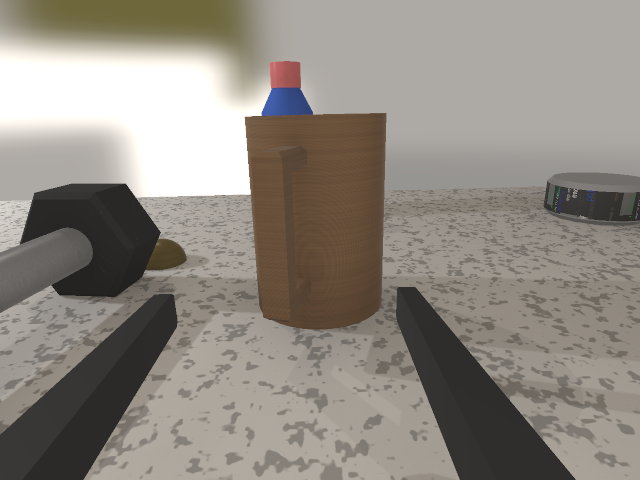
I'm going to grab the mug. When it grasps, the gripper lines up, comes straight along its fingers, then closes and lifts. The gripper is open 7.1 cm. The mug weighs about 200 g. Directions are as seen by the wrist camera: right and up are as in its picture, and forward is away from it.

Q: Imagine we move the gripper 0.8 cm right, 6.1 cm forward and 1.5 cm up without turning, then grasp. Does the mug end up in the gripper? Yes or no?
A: Yes

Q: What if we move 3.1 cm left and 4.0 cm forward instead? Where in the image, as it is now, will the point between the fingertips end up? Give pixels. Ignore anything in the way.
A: (221, 290)

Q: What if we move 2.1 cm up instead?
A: (286, 239)

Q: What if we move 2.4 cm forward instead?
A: (291, 294)

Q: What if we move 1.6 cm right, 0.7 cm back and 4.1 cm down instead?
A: (337, 442)

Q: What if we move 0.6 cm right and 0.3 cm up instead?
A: (305, 296)

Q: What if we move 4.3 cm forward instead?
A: (294, 288)
